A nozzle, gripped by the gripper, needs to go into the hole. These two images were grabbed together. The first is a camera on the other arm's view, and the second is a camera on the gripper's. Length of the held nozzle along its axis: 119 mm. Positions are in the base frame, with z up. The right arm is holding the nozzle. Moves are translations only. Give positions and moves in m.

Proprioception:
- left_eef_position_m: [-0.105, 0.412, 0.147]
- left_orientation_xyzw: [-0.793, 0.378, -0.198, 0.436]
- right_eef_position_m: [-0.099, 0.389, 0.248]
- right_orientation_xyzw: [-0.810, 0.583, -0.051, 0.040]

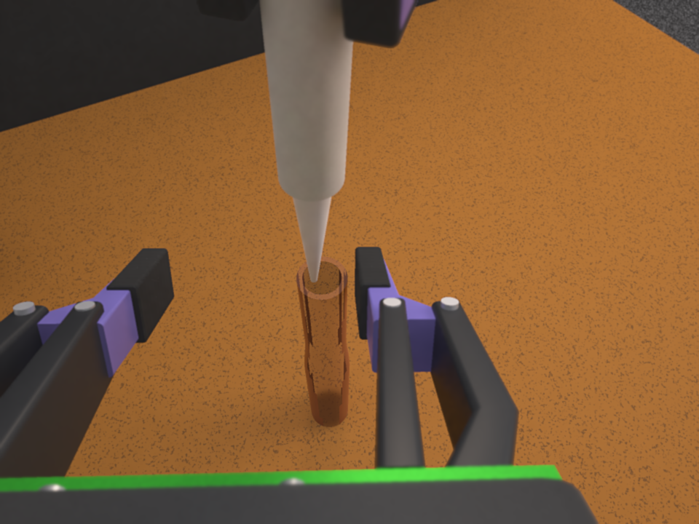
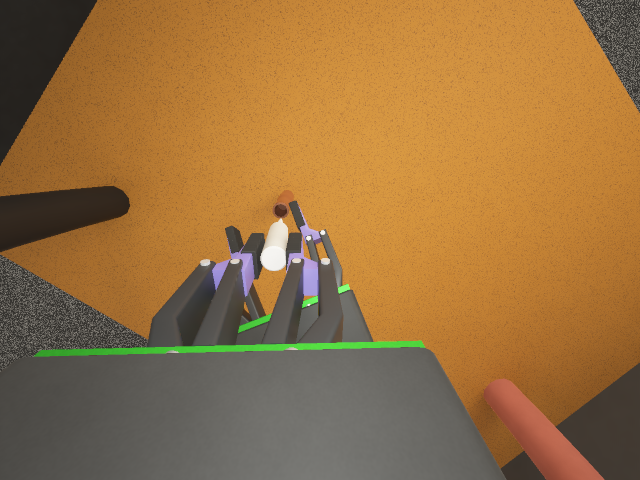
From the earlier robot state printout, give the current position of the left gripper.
[-0.105, 0.412, 0.147]
